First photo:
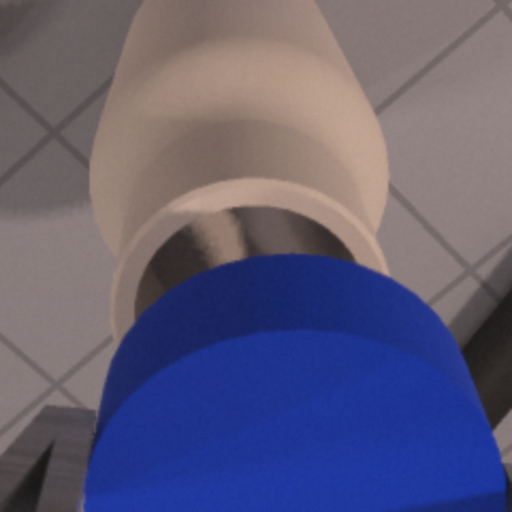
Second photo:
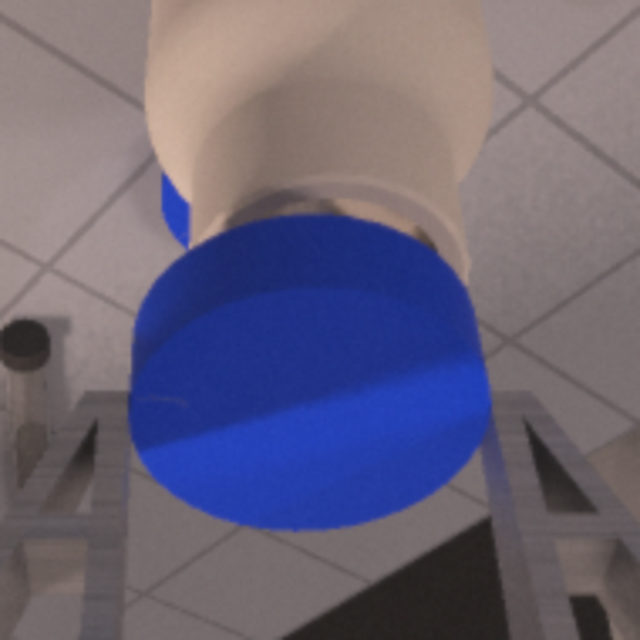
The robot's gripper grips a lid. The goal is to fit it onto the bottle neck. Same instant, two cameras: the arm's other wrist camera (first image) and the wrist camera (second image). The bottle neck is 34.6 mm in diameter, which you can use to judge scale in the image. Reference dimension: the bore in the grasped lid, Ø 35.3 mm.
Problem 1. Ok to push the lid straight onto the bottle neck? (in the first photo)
No. Tilt the lid's tail end 2° towards the camera, pivoting on its leading end. Shift the lid 3 mm left and 4 mm towards the camera. Then guide it straight on.
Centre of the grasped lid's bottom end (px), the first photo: x=286, y=412
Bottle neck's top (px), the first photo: x=251, y=312
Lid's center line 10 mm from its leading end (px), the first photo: x=293, y=492
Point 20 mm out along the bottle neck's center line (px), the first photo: x=263, y=437
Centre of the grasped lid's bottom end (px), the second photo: x=303, y=346
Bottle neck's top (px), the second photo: x=327, y=286
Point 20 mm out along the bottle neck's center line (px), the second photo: x=334, y=411
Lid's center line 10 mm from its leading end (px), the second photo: x=307, y=410
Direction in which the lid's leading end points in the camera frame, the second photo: [0.00, -0.74, 0.67]
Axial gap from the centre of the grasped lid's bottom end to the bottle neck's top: 13 mm
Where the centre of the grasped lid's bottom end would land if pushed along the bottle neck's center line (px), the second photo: x=300, y=269
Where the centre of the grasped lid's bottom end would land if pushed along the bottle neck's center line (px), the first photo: x=276, y=336

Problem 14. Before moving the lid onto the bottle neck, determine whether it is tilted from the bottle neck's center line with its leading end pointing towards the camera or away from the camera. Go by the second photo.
Away

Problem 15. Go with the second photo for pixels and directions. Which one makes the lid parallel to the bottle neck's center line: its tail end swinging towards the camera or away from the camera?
Away
